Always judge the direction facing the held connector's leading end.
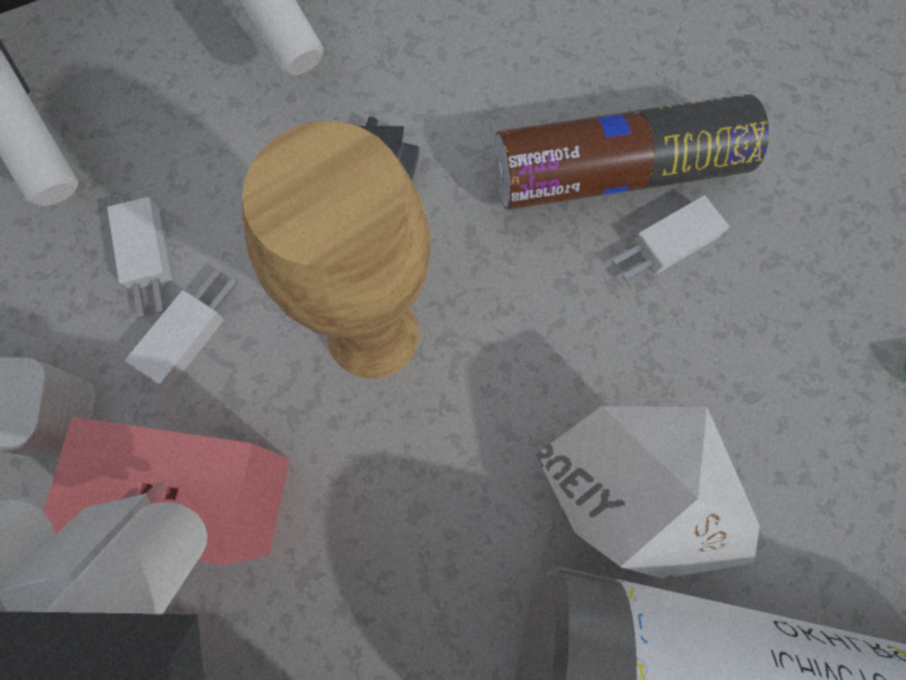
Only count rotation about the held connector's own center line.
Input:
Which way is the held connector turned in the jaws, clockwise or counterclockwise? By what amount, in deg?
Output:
Clockwise, 15°
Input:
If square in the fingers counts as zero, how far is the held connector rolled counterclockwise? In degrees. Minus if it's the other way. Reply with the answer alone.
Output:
-15
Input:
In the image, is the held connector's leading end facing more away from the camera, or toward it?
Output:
Away
